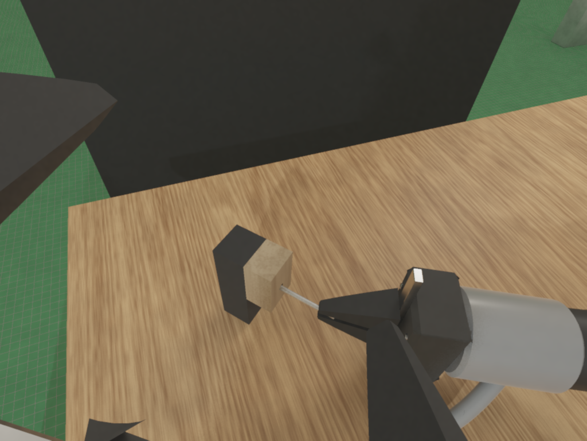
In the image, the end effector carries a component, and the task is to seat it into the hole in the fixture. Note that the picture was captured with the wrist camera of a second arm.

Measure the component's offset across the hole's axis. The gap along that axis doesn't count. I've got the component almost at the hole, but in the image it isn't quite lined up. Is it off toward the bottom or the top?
bottom

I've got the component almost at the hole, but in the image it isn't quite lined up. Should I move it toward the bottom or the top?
top

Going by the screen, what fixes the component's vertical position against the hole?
Bring it higher
